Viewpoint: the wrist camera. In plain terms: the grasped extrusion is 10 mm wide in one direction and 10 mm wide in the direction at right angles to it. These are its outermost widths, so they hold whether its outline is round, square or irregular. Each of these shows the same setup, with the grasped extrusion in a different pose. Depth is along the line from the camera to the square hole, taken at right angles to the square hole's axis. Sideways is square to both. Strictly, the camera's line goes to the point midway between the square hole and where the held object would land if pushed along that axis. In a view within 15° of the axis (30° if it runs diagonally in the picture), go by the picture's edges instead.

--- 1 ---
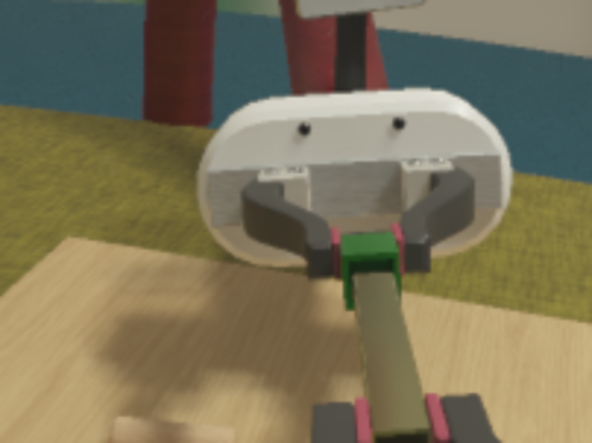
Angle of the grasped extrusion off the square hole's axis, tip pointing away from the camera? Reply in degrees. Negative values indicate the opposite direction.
0
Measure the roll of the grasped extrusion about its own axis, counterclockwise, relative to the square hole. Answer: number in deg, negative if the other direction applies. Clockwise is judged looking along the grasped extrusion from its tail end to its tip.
0
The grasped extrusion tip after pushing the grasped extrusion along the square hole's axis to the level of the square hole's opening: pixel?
[371, 281]
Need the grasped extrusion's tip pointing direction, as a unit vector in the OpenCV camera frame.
[0.03, -0.30, 0.95]
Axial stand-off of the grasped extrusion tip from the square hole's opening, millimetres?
Unclear from this far: probably 0 to 15 mm. A closer look would settle it.

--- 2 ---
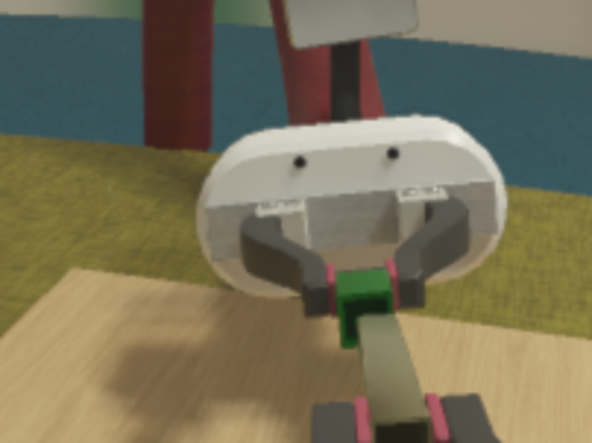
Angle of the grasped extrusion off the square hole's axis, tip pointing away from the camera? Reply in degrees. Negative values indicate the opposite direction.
+7
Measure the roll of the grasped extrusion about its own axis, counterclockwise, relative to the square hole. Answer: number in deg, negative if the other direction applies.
-2
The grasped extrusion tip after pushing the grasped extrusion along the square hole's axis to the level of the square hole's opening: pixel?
[374, 319]
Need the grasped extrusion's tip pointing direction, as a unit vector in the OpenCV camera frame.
[0.04, -0.16, 0.99]
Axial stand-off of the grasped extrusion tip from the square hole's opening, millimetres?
12.8 mm

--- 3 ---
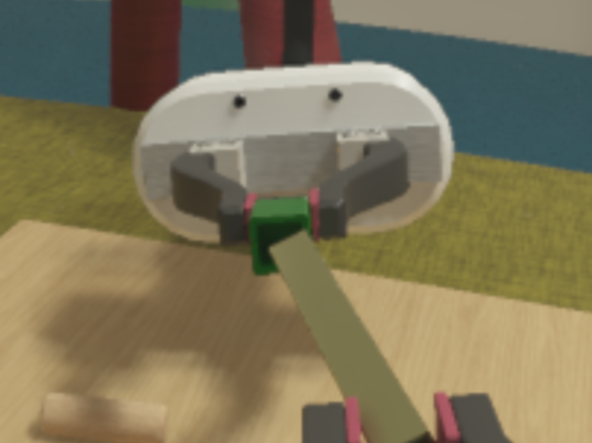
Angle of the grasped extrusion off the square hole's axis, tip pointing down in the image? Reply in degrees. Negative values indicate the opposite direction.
-7
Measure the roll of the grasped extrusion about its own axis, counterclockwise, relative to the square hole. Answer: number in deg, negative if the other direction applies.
+21
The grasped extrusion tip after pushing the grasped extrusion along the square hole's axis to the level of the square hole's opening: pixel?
[296, 248]
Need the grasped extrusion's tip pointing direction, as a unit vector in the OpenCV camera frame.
[-0.20, -0.41, 0.89]
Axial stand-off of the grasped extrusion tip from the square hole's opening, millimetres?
Unclear when looking along the axis: probably 0 to 12 mm. A look from the side would settle it.

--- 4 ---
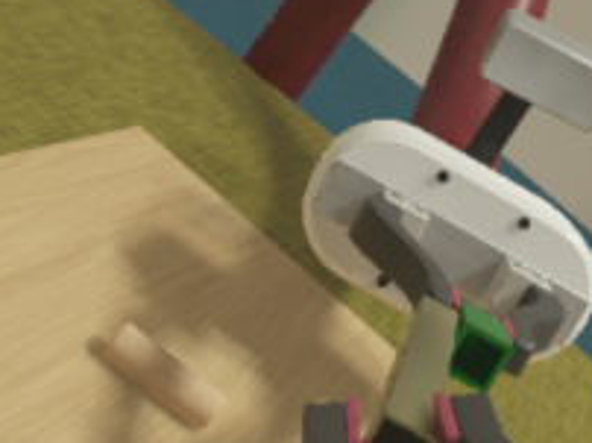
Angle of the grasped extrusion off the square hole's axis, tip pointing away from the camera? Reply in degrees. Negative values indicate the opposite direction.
+4
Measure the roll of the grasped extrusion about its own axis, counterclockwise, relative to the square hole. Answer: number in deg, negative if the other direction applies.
+3
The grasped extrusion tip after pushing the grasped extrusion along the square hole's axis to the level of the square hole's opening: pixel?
[431, 315]
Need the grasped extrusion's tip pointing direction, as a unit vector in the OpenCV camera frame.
[0.20, -0.21, 0.96]
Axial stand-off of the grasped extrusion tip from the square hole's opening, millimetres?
5.1 mm

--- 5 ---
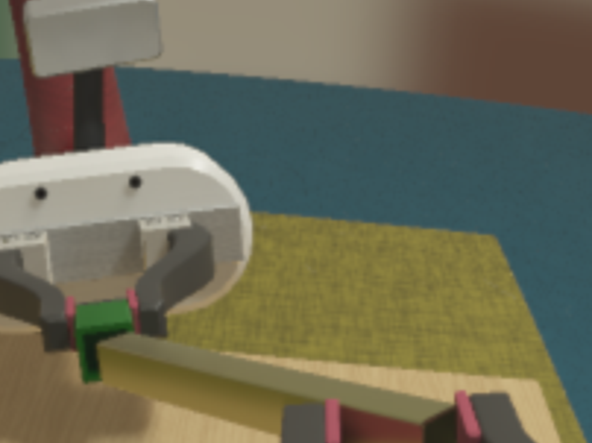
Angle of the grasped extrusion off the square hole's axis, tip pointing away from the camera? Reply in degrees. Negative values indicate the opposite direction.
+3
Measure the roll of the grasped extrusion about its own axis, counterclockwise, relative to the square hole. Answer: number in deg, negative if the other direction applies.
0
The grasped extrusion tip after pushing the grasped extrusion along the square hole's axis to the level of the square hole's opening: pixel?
[113, 328]
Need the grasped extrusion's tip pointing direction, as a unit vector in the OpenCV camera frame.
[-0.70, -0.11, 0.70]
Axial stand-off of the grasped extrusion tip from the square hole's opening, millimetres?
23.8 mm

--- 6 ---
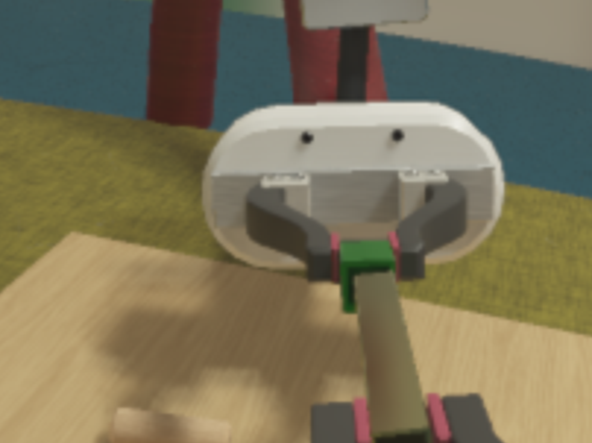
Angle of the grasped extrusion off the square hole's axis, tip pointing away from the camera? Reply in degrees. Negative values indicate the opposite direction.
0
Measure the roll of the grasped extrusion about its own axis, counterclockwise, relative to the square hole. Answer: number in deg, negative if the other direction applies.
+5
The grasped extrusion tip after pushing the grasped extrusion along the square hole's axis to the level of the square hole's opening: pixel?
[370, 266]
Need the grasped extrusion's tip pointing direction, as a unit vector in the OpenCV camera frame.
[0.03, -0.30, 0.95]
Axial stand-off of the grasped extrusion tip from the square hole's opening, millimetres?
Unclear from this far: probably 1 to 30 mm. A closer look would settle it.

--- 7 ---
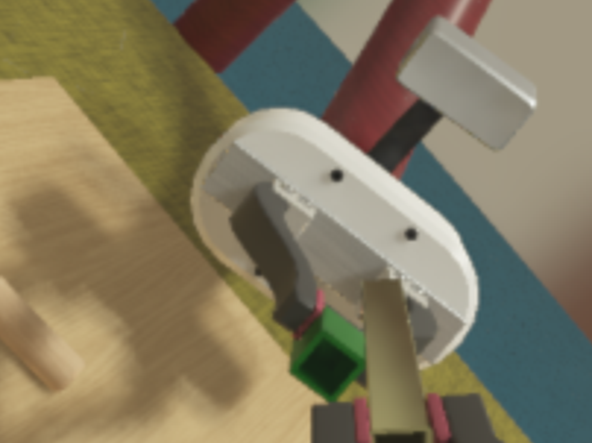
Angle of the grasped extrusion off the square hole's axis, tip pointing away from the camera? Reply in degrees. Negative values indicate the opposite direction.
0
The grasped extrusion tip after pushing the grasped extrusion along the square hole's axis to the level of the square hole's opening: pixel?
[382, 298]
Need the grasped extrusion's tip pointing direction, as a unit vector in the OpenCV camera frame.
[0.05, -0.28, 0.96]
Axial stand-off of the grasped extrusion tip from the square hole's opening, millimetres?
0.2 mm

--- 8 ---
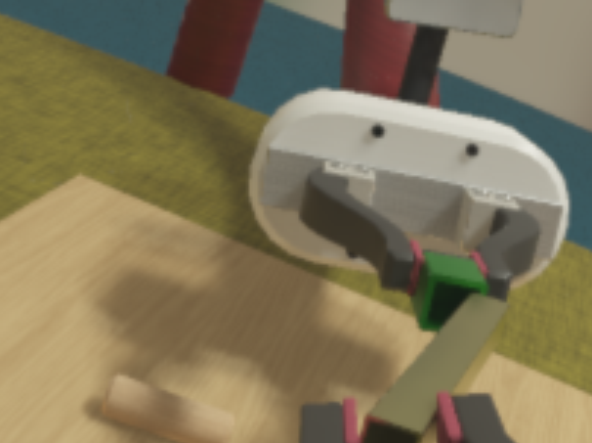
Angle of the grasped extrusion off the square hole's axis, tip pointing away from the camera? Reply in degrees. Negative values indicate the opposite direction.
+12
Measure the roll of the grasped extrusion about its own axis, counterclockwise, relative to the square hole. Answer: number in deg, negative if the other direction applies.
-1
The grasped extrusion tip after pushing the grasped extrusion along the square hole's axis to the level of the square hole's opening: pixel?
[484, 314]
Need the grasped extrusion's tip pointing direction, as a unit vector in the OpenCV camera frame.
[0.35, -0.22, 0.91]
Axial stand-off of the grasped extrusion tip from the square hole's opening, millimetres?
2.0 mm
